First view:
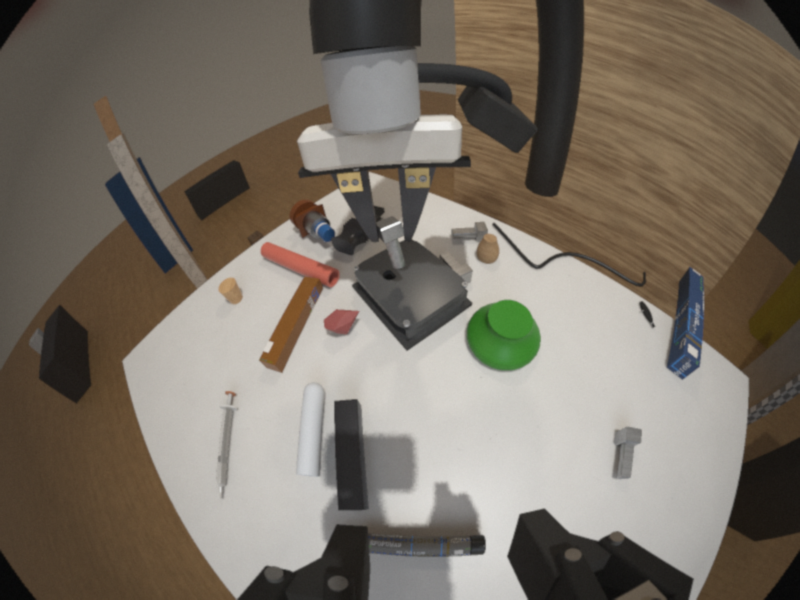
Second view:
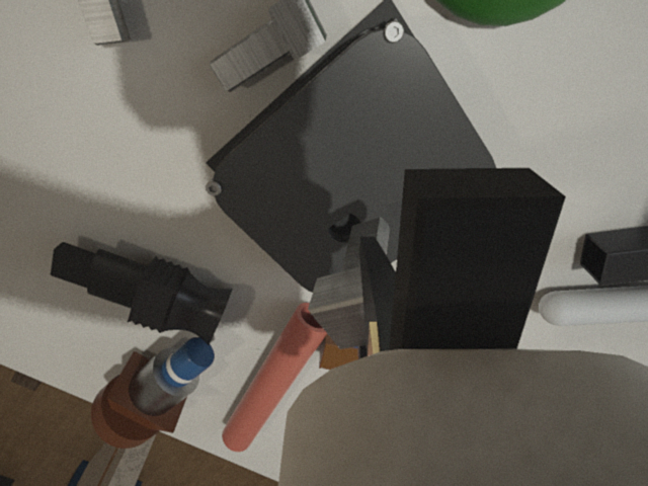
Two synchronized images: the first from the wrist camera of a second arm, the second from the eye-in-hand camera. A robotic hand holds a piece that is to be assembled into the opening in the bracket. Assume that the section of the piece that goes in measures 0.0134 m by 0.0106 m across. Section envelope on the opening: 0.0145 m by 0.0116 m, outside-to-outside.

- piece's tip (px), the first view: (399, 265)
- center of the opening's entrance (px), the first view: (389, 274)
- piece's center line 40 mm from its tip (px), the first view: (388, 227)
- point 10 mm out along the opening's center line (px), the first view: (388, 267)
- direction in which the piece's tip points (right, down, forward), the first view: [0.24, 0.74, 0.63]
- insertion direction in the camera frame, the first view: [0.07, 0.62, 0.78]
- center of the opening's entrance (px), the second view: (344, 228)
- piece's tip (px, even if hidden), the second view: (370, 227)
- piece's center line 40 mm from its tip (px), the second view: (354, 313)
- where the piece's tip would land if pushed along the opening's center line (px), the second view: (366, 202)
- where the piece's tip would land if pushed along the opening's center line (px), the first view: (401, 280)
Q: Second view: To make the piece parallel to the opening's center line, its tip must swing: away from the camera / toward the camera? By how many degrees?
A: away, 9°
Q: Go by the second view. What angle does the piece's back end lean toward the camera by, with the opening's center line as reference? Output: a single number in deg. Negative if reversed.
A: -9
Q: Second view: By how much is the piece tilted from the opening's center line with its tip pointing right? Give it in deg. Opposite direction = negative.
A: 12
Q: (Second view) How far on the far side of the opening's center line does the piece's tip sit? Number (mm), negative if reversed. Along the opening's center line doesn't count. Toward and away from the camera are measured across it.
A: -11
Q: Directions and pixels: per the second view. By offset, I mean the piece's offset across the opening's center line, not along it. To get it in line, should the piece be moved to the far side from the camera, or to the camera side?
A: To the far side from the camera, 11 mm.
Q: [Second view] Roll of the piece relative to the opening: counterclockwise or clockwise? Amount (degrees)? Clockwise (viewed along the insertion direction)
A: clockwise, 10°
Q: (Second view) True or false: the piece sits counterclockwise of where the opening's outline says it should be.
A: False.
